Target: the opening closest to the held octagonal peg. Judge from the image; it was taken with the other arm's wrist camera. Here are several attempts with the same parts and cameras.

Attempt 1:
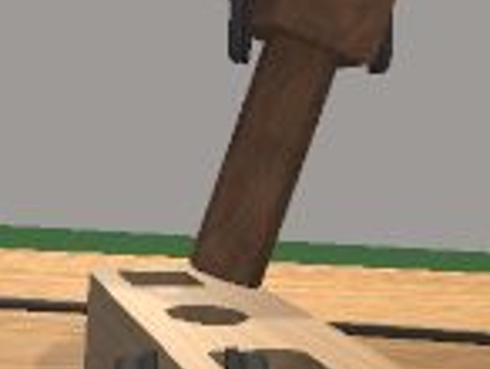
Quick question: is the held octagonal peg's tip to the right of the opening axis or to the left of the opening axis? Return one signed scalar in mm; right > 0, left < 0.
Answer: 4.0
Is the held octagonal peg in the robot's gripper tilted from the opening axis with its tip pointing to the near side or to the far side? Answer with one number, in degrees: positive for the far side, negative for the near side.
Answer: -5.6
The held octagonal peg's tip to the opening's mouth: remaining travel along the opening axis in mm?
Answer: 11.2 mm

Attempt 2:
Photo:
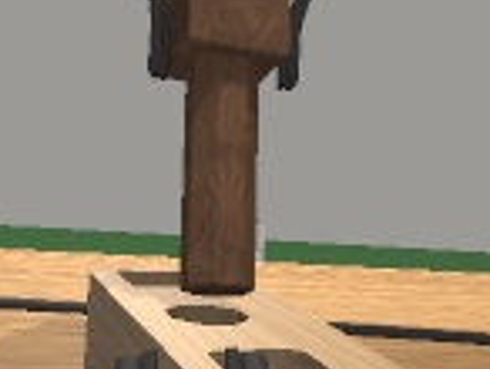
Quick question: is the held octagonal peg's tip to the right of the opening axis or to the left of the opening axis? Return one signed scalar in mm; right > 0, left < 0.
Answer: 2.5
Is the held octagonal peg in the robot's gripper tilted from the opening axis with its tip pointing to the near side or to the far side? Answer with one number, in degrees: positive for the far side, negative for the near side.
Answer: -20.9
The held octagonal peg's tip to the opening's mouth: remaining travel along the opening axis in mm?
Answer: 6.5 mm

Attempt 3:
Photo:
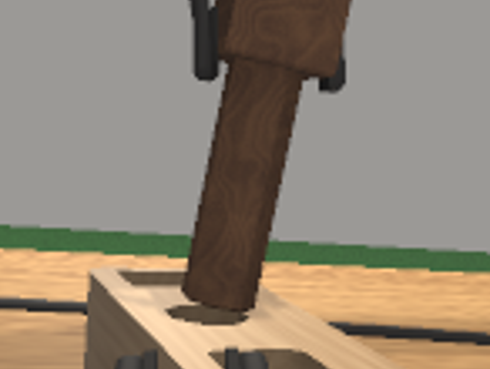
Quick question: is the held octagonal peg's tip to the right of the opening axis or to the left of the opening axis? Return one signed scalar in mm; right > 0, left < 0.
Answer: 2.7
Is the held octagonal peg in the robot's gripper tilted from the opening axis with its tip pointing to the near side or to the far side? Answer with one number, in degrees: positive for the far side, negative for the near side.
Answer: -3.0
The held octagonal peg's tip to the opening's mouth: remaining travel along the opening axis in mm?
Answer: 2.8 mm

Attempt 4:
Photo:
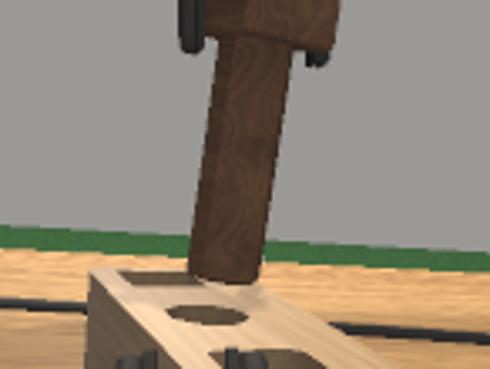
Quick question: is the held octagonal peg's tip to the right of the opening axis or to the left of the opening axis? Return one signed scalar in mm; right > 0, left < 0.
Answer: 3.7
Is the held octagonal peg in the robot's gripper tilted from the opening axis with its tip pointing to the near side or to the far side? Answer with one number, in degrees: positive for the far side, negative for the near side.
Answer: -2.4
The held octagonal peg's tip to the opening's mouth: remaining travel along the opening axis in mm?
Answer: 9.7 mm

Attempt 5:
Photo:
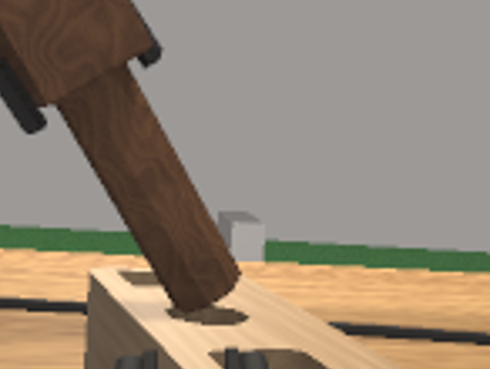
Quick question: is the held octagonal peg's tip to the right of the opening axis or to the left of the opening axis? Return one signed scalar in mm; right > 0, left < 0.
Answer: 0.2
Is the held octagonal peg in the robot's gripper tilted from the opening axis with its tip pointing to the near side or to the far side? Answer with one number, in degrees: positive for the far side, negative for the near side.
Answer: 12.2
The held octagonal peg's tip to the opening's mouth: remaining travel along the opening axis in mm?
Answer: 6.3 mm

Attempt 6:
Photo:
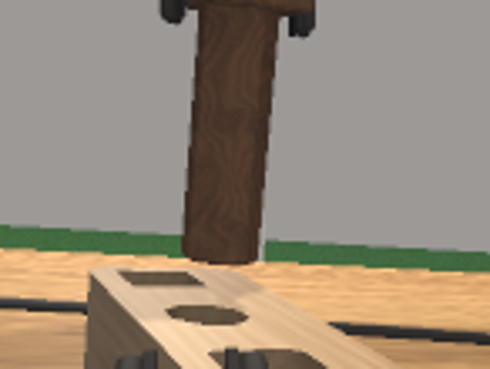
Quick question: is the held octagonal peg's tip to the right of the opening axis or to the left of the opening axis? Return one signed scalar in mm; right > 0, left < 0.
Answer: 2.2
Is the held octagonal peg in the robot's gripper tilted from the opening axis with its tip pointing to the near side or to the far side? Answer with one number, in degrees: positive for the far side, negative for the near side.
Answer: 0.0
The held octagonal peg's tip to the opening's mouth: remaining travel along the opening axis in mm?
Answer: 17.2 mm

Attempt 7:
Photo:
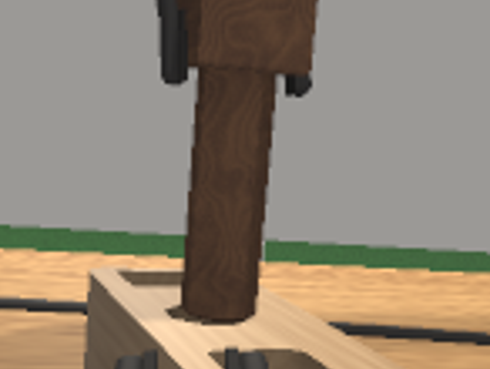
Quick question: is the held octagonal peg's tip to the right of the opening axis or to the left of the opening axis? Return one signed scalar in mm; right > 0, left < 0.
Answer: 3.2
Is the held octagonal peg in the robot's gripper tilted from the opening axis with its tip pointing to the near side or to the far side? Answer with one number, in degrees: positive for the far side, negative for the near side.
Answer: 0.0
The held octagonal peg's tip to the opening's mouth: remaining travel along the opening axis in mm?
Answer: 0.2 mm

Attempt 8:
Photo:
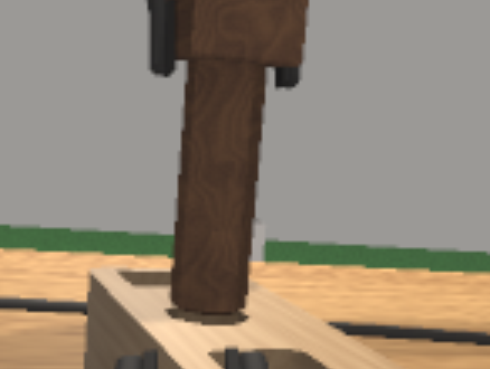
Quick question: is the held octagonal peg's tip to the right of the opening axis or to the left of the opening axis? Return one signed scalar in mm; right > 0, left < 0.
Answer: 0.0
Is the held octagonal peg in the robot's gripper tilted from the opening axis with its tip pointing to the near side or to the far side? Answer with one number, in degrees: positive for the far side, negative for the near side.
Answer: 0.0
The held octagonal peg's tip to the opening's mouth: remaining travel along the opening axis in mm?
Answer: 2.3 mm
